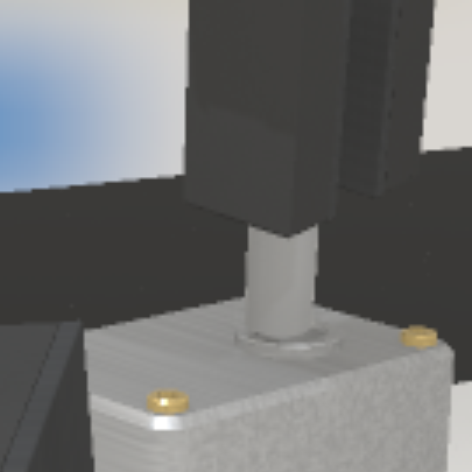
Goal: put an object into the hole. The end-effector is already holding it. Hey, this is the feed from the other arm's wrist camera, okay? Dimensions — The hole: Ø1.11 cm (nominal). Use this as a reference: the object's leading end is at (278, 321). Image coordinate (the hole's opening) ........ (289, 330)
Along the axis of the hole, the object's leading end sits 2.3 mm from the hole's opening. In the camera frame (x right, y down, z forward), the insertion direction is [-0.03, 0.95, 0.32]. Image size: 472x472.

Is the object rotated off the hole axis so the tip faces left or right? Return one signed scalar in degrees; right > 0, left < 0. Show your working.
Tip at (278, 321)
10 mm back along its center line: (281, 262)
If it were straight, that would be at (279, 258)
The difference has a component of 1.8 px right
At about 6.54 px/mm, that's 1.8 / 6.54 = 0.3 mm
Its back end leans asin(0.3 / 10) = 2° that way, so its tip points left
=> -2
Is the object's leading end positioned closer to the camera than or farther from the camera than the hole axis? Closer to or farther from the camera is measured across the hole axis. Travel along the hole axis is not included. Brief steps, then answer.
Tip at (278, 321), hole at (289, 330)
Gap along the axis ≈ 2.3 mm
Pushed straight in, it lands at (277, 336)
Its miss has a component of 6.1 px closer to the camera
Scale that way ≈ 1.68 px/mm
Offset = 6.1 / 1.68 = 3.6 mm
=> closer
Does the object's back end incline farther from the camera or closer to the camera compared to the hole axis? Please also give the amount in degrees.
closer, 11°
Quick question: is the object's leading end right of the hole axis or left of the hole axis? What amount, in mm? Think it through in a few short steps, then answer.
Tip at (278, 321), hole at (289, 330)
Gap along the axis ≈ 2.3 mm
Pushed straight in, it lands at (277, 336)
Its miss has a component of 11.4 px left
Scale that way ≈ 6.39 px/mm
Offset = 11.4 / 6.39 = 1.8 mm
=> left, 1.8 mm
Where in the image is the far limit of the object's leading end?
(278, 307)
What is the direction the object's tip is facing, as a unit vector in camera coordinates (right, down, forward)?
[-0.06, 0.87, 0.49]
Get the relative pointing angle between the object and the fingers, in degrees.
0°
